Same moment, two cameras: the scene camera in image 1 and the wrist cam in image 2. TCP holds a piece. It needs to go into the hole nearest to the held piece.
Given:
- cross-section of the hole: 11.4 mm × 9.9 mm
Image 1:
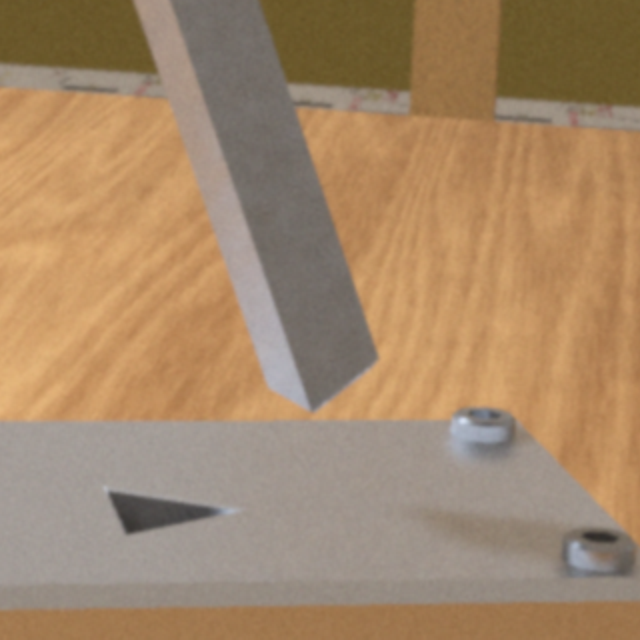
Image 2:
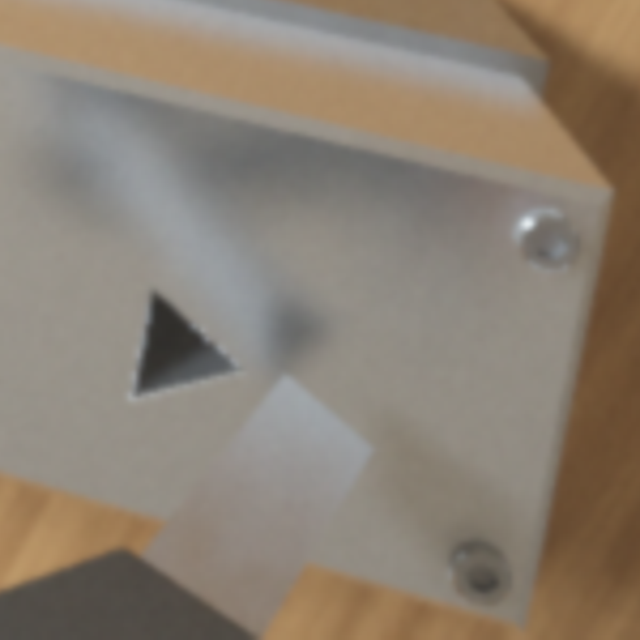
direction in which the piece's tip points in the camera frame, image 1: [0.32, 0.93, 0.21]
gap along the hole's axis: 9 mm
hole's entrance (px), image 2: (175, 353)
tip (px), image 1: (321, 391)
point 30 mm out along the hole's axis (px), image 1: (176, 128)
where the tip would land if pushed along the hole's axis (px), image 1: (315, 505)

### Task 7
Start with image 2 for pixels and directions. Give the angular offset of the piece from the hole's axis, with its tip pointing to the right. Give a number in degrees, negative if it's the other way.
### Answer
20

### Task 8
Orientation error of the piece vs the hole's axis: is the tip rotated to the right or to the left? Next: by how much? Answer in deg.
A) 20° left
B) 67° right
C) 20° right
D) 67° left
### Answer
C
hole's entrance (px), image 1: (159, 509)
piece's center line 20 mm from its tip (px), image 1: (240, 155)

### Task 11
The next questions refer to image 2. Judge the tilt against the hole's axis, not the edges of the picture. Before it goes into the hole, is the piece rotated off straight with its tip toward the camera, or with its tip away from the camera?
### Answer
It's rotated with its tip away from the camera.

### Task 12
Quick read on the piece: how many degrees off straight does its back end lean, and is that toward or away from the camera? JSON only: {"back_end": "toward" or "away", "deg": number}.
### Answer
{"back_end": "toward", "deg": 7}

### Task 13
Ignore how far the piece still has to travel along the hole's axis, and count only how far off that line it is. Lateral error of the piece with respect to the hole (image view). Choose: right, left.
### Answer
Right

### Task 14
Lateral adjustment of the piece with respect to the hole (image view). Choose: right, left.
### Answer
Left

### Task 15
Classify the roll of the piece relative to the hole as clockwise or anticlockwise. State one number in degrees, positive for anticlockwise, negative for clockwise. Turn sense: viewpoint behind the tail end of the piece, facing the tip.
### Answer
10

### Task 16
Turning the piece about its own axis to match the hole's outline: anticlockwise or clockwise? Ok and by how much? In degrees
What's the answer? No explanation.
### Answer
10° clockwise

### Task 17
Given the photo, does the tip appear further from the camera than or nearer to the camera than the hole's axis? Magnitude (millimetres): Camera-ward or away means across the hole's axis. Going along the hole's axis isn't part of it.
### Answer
3 mm further

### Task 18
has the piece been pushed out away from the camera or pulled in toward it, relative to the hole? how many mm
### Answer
pushed out away from the camera, 3 mm
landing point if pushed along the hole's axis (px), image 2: (304, 380)
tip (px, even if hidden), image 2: (315, 430)
